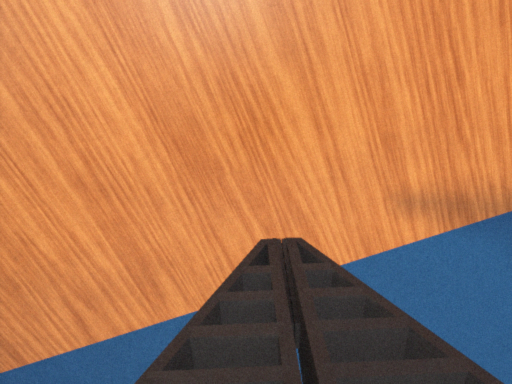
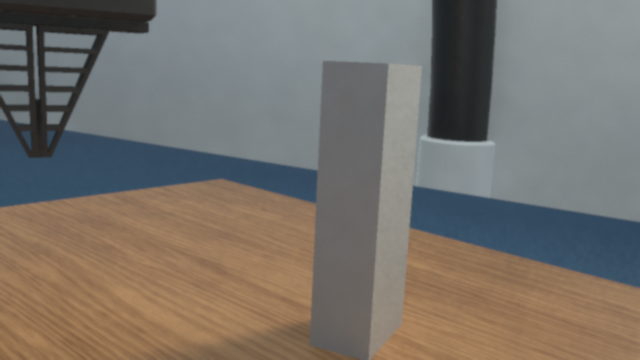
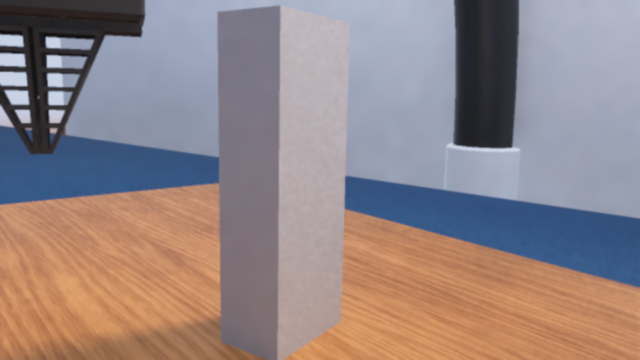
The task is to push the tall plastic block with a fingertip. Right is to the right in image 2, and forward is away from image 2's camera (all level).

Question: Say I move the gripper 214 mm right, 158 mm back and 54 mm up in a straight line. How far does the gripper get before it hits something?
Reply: About 202 mm
